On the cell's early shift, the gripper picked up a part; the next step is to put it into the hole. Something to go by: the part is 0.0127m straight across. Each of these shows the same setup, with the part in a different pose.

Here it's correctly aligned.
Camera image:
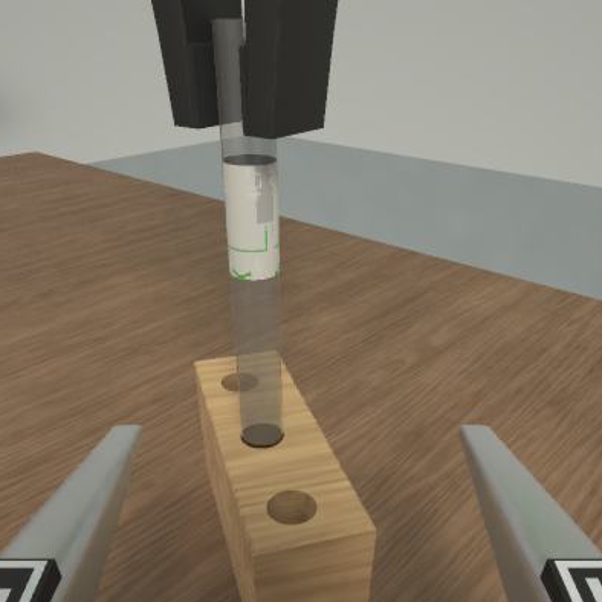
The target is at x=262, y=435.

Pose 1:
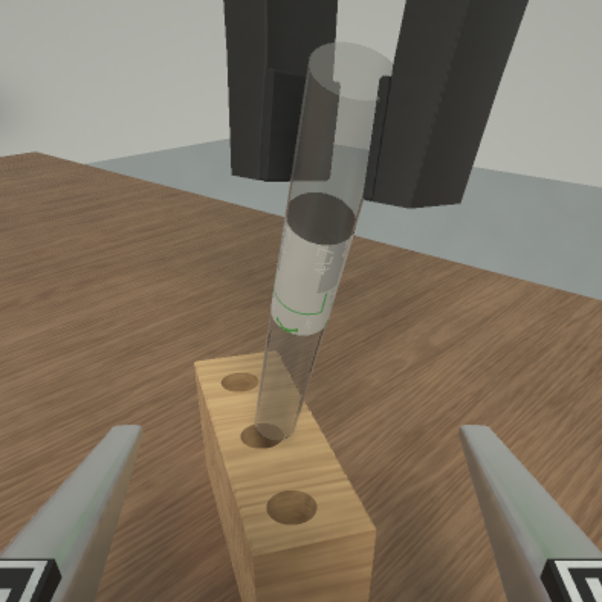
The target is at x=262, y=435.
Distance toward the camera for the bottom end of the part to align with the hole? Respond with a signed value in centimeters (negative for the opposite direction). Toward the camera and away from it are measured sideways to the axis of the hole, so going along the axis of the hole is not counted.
-0.42

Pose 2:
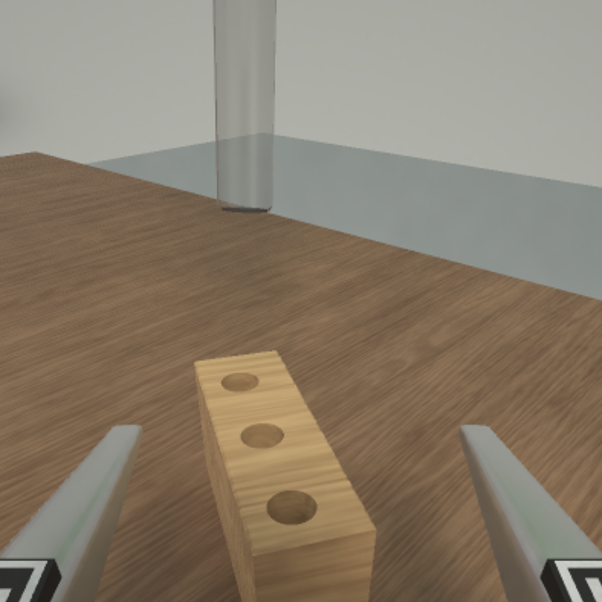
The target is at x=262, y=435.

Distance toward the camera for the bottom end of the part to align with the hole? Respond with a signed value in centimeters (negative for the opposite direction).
-0.58

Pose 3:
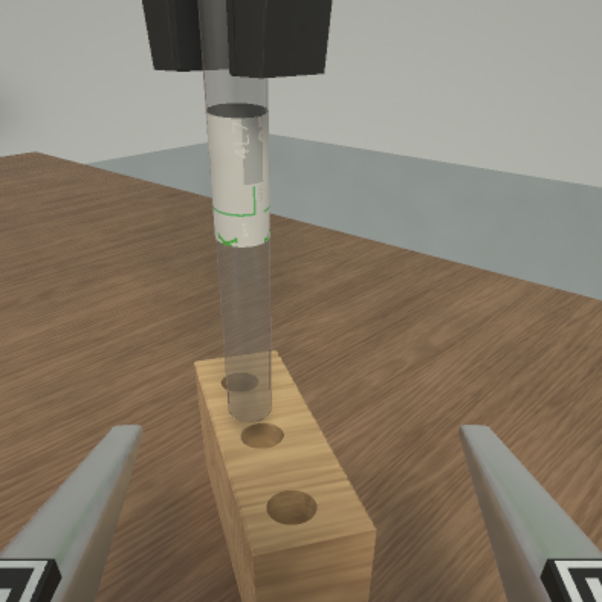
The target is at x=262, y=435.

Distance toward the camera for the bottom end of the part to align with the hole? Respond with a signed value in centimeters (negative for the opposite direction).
-0.31

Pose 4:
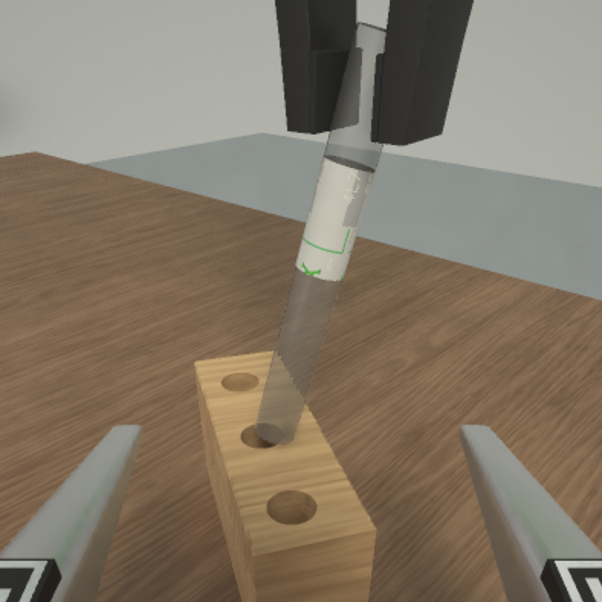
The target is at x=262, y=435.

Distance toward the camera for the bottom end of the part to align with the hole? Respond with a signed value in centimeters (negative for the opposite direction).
-0.13

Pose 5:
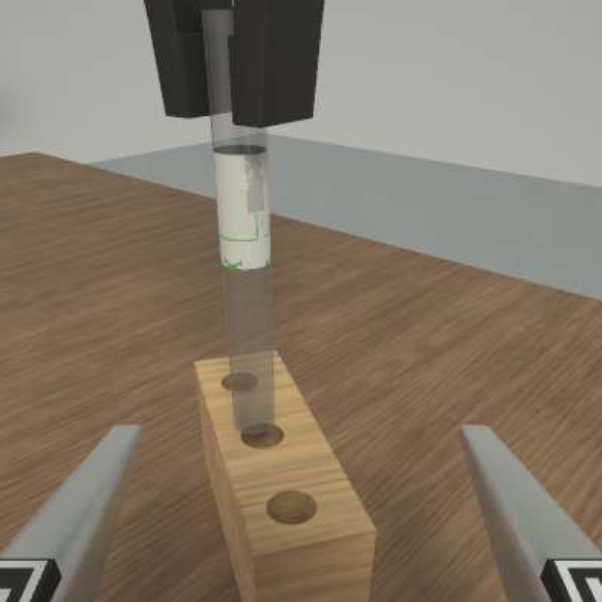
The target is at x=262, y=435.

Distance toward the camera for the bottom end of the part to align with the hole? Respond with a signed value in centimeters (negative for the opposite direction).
+0.33

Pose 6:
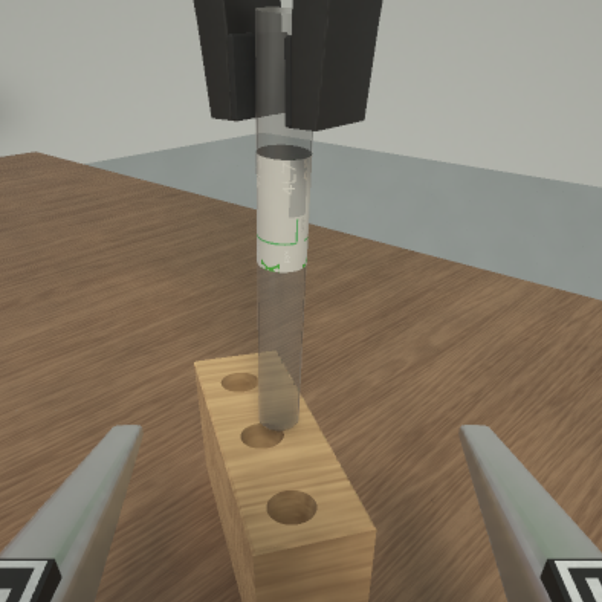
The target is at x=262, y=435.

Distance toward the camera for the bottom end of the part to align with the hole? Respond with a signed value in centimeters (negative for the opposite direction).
+0.53

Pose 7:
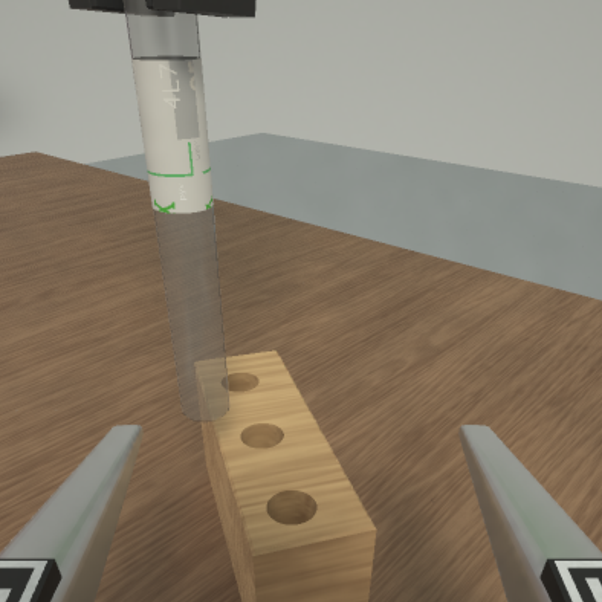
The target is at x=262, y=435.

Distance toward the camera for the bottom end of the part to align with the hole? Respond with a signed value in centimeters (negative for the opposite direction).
-1.49
